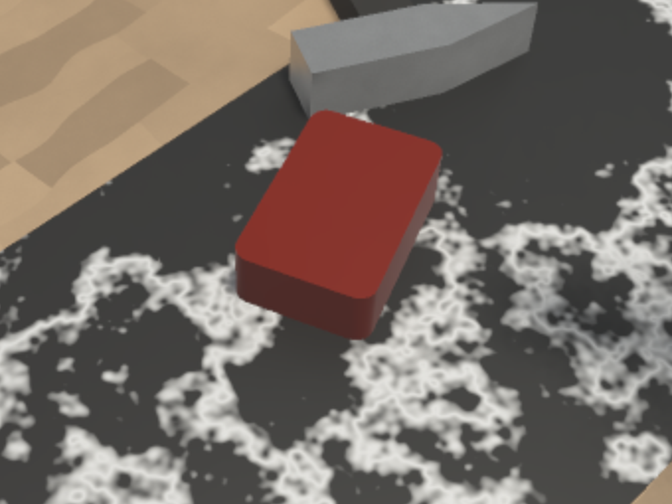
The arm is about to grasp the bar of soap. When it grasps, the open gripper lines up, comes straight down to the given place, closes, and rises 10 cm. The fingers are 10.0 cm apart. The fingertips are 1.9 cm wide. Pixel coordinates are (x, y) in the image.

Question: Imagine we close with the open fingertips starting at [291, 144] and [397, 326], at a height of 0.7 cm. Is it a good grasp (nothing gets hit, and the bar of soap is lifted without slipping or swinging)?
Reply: Yes
